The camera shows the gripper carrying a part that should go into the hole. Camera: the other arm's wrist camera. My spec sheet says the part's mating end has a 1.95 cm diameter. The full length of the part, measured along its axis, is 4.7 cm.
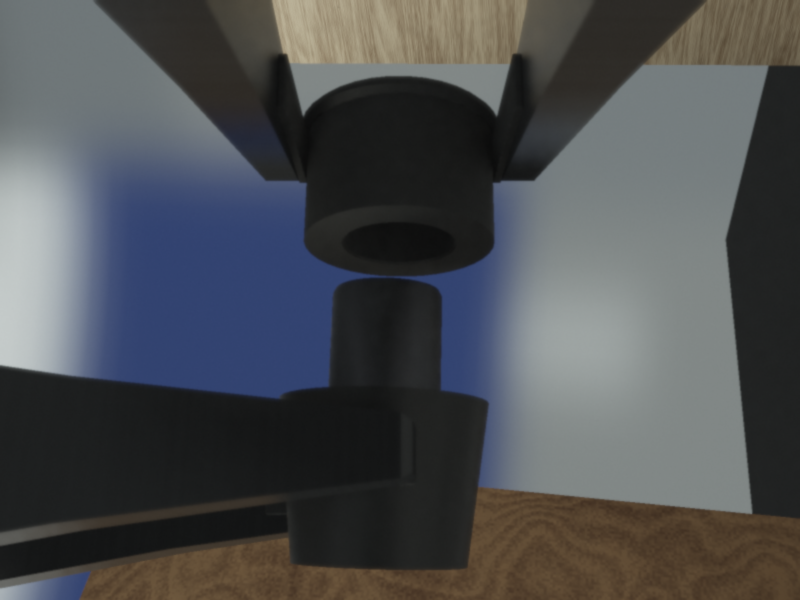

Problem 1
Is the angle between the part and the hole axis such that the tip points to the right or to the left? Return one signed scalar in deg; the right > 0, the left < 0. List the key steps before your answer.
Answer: Tip at [387, 291]
30 mm back along its center line: [382, 462]
If it were straight, that would be at [385, 461]
The difference has a component of 3.0 px to the left
At about 5.93 px/mm, that's 3.0 / 5.93 = 0.5 mm
Its tail end leans asin(0.5 / 30) = 1° that way, so its tip points to the right
So: 1
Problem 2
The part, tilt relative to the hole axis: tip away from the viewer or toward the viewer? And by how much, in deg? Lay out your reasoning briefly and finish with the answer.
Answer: Tip at [387, 291]
30 mm back along its center line: [382, 462]
If it were straight, that would be at [385, 461]
The difference has a component of 1.5 px away from the viewer
At about 0.79 px/mm, that's 1.5 / 0.79 = 1.9 mm
Its tail end leans asin(1.9 / 30) = 4° that way, so its tip points toward the viewer
So: toward, 4°
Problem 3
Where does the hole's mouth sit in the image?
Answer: [399, 244]
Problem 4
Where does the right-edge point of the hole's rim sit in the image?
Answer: [453, 245]
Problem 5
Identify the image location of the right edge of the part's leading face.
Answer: [439, 293]
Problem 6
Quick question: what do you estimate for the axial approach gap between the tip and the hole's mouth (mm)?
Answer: 9.1 mm
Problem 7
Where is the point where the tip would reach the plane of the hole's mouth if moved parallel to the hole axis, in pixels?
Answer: [388, 244]
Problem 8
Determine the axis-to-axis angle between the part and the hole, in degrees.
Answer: 4°
